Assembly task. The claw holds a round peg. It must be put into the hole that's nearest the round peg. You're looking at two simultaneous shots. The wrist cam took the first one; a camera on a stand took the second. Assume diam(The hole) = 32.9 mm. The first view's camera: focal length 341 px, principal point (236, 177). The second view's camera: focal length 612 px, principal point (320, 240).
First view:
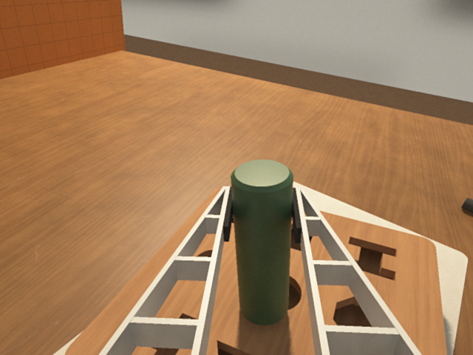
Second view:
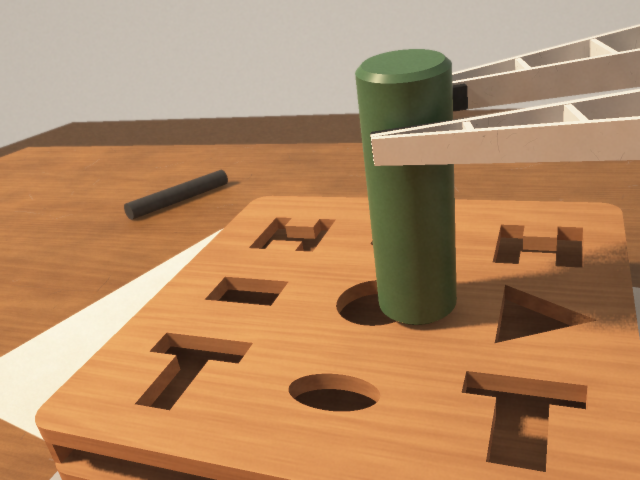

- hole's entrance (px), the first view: (276, 290)
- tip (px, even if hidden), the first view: (263, 306)
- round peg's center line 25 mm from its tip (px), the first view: (263, 276)
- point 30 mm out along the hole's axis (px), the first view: (280, 255)
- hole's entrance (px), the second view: (376, 301)
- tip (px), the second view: (417, 303)
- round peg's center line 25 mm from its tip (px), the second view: (414, 249)
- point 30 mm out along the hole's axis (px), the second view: (369, 235)
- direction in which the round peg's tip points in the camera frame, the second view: [0.13, 0.84, 0.52]
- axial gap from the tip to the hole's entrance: 2 mm
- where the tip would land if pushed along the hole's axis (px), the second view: (418, 308)
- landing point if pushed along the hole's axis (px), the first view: (263, 308)
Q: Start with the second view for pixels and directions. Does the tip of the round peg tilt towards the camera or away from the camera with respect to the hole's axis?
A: away
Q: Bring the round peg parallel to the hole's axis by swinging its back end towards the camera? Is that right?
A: no
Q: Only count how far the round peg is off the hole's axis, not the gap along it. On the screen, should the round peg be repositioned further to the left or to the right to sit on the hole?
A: It should be repositioned further to the left.
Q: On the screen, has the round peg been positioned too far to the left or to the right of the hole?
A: It has been positioned too far to the right.
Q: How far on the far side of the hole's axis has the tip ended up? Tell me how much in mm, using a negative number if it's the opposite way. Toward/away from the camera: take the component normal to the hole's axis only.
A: -7
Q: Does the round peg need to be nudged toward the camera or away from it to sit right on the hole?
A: Away from it
